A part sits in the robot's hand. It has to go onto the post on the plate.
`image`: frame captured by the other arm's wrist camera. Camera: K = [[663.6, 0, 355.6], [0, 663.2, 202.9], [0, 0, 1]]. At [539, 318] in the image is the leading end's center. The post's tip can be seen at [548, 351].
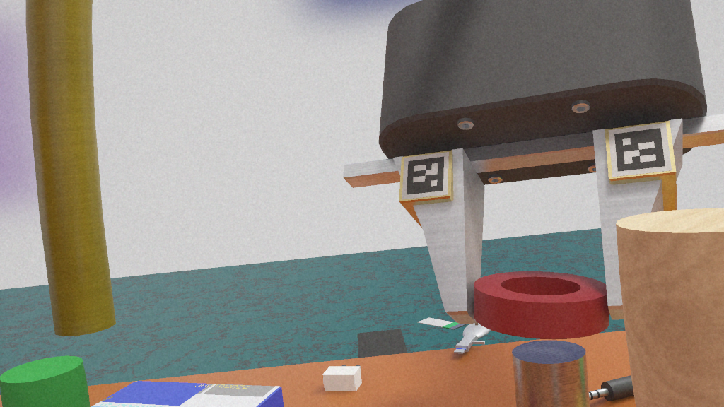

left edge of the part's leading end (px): [474, 315]
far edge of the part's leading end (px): [538, 301]
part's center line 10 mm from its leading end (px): [540, 285]
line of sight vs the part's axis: 74°
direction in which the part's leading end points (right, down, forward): [0.02, 0.99, 0.12]
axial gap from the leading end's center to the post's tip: 13 mm
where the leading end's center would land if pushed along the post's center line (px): [543, 362]
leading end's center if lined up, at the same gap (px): [545, 309]

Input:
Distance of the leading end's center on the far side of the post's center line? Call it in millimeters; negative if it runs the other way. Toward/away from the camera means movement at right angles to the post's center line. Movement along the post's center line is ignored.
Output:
-10

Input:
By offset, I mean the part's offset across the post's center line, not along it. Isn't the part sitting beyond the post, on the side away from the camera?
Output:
No

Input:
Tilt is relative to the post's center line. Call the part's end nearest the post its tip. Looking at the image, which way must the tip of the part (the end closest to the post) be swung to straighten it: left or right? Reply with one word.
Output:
right

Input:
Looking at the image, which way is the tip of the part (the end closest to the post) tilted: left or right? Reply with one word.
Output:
left

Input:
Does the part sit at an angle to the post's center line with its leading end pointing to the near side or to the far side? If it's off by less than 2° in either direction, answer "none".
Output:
none
